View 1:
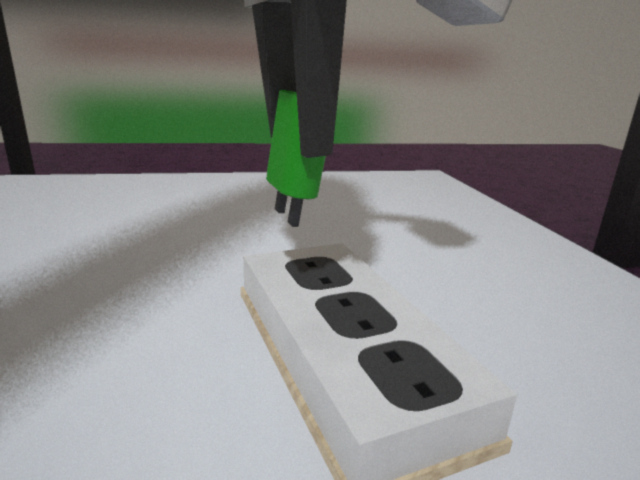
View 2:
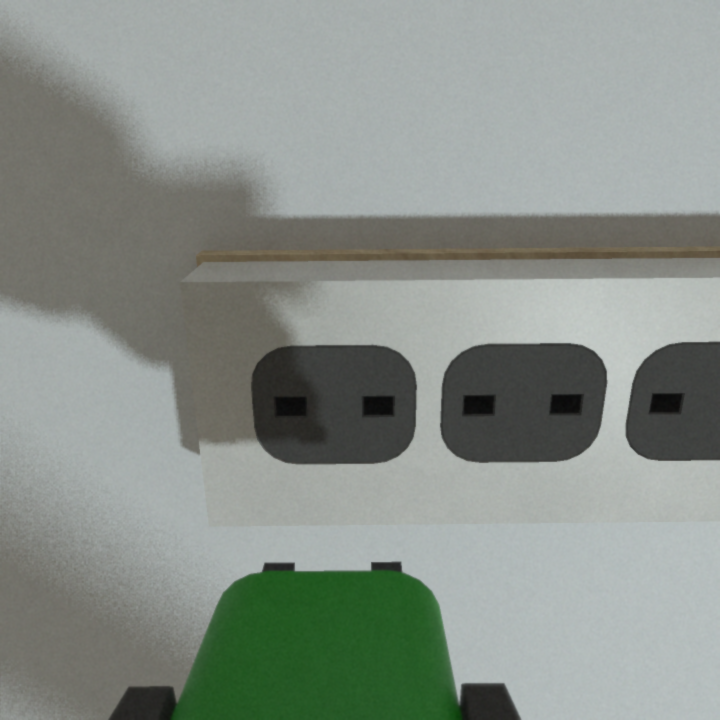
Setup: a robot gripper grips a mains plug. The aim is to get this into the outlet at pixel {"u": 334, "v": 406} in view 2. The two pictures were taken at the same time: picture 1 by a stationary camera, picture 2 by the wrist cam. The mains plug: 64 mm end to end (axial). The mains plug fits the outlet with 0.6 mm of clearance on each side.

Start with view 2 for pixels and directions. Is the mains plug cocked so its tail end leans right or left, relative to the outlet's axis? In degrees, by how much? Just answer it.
Left, 1°

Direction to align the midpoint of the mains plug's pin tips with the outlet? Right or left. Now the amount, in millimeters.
Left, 2.6 mm

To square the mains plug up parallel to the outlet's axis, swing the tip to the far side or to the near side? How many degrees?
Near side, 9°

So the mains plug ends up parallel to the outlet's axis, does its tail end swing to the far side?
Yes

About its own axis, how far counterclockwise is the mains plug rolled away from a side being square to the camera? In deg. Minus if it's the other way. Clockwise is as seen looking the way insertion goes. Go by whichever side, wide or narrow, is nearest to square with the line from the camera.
6

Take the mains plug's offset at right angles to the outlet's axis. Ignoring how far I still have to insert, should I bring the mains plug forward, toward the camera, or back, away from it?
I should bring it forward.

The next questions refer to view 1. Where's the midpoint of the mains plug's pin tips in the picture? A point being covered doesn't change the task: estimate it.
[285, 218]

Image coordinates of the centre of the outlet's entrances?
[318, 272]

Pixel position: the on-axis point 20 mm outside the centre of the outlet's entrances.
[319, 240]

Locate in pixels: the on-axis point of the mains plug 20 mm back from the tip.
[292, 181]

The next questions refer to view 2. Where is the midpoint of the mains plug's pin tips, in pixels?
[333, 569]

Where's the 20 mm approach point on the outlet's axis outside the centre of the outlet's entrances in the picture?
[330, 446]

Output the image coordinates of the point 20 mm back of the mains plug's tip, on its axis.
[327, 631]

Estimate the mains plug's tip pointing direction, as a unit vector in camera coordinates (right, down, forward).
[0.00, -0.20, 0.98]

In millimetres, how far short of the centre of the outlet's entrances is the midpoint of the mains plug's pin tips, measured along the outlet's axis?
35.5 mm

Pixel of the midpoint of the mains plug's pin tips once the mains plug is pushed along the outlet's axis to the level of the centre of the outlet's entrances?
[339, 477]

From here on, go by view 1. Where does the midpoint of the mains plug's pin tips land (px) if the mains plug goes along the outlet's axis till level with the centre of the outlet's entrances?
[285, 277]
